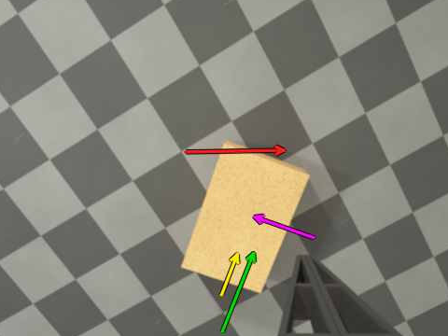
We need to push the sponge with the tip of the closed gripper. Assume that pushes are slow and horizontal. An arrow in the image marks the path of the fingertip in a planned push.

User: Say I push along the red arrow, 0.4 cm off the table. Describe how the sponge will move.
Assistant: It slides, and turns clockwise by about 40° (seen from above).
